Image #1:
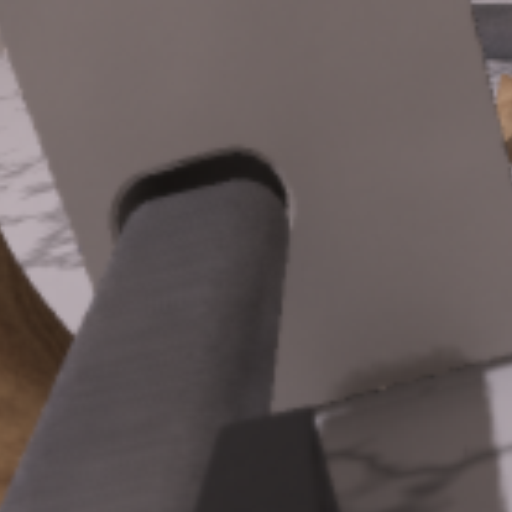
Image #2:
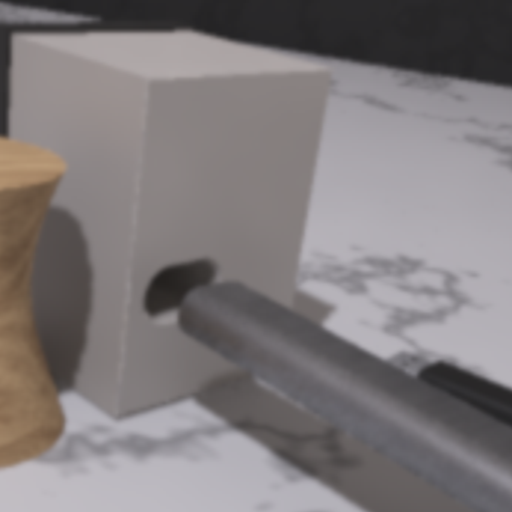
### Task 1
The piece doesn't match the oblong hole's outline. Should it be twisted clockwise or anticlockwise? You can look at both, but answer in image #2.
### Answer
anticlockwise
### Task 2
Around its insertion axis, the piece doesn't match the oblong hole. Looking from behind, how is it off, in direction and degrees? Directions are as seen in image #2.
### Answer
Clockwise by 2°
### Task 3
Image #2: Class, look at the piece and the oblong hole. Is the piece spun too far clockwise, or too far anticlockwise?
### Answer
clockwise
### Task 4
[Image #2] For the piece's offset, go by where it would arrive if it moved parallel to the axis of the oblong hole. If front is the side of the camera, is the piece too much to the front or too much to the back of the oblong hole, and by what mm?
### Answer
Too much to the back, 1.5 mm.
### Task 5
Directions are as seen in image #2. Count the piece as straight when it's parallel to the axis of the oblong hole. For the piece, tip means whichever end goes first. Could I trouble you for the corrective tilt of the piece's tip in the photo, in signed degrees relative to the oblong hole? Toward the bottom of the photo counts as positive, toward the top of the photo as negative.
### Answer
+2°
